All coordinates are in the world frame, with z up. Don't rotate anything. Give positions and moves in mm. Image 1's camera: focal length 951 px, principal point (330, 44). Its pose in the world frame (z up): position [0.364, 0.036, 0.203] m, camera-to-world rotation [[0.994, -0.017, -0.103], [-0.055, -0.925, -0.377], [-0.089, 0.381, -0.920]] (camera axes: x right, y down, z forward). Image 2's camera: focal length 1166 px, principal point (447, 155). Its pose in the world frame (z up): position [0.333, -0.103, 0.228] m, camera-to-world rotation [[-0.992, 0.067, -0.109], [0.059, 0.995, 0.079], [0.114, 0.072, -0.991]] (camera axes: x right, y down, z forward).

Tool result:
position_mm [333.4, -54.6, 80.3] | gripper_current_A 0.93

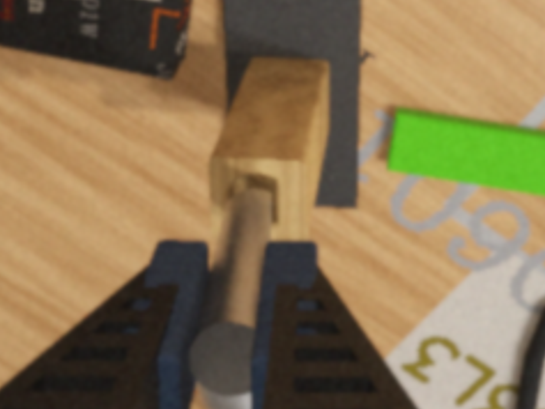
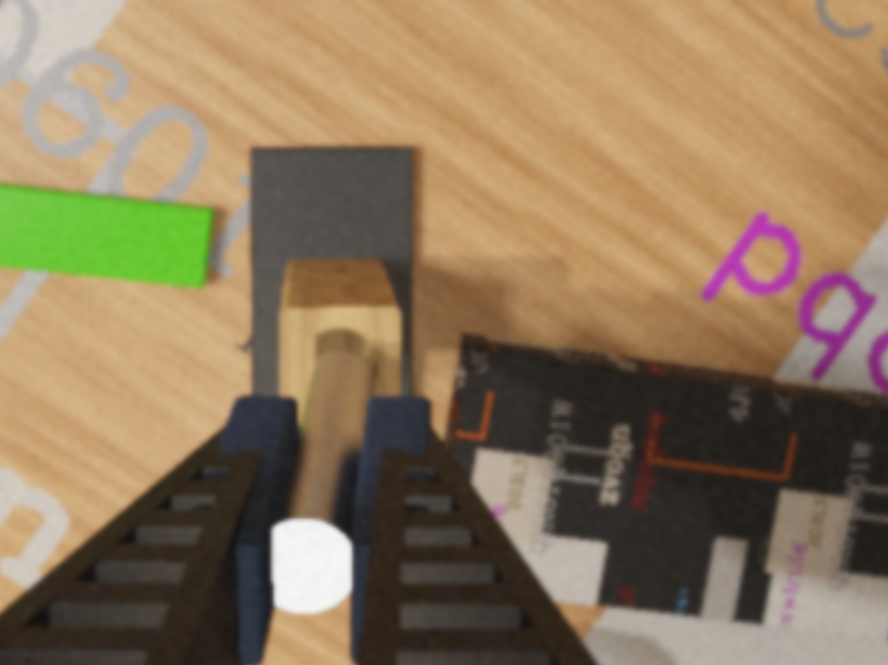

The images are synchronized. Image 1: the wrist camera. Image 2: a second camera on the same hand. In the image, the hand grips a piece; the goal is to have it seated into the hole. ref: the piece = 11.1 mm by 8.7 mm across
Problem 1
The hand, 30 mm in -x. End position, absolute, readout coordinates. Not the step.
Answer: [303.4, -54.6, 80.3]
